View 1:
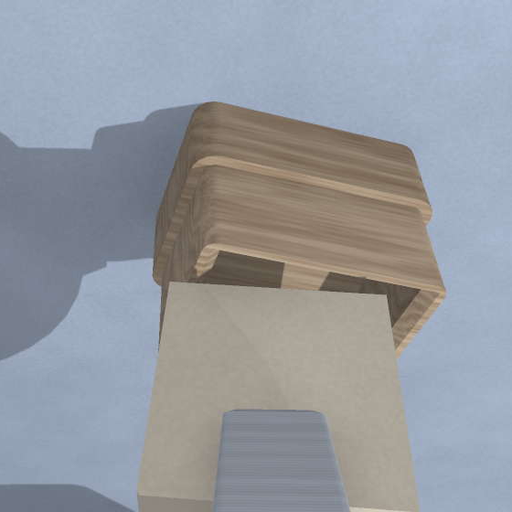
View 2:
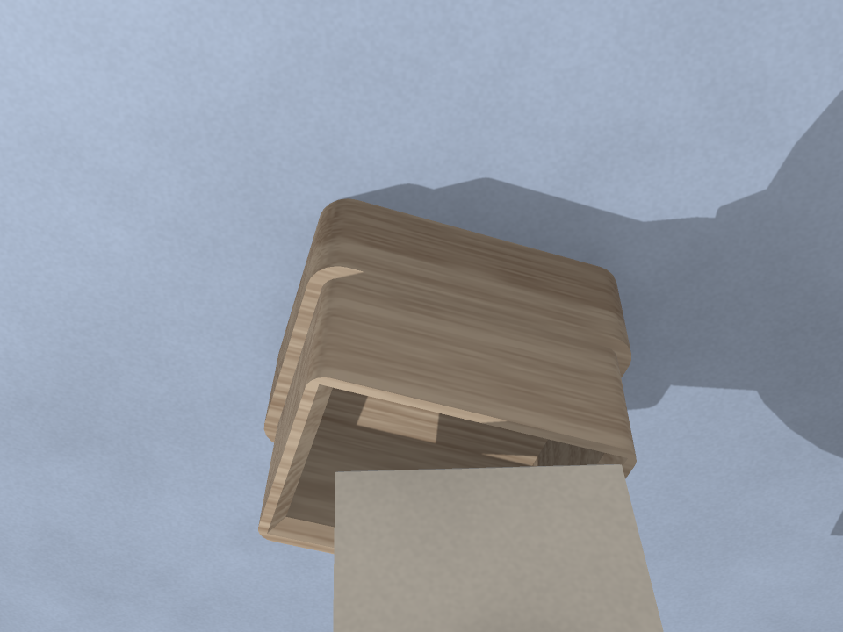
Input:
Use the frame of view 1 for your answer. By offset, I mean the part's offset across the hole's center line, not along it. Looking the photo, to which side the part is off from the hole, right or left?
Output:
Left

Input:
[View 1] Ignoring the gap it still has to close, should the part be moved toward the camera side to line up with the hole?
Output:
No

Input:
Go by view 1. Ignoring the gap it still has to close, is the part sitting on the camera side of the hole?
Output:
Yes

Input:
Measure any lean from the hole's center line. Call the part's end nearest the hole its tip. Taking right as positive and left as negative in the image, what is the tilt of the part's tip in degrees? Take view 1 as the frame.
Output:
4°

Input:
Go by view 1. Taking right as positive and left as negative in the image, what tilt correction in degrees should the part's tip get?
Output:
-4°

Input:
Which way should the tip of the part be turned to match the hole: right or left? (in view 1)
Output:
Left

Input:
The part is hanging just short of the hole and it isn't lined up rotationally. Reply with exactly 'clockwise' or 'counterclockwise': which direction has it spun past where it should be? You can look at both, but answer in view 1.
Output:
counterclockwise

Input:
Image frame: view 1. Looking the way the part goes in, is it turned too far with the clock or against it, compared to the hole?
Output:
Against it

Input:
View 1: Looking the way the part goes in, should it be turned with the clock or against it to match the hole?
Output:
With it

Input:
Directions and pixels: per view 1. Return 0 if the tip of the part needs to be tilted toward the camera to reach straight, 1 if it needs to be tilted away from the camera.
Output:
0

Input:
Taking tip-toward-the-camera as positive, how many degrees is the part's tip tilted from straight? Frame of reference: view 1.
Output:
-4 degrees

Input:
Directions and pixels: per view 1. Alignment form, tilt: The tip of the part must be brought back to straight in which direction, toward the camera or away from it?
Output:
The tip must be brought back 4° toward the camera.
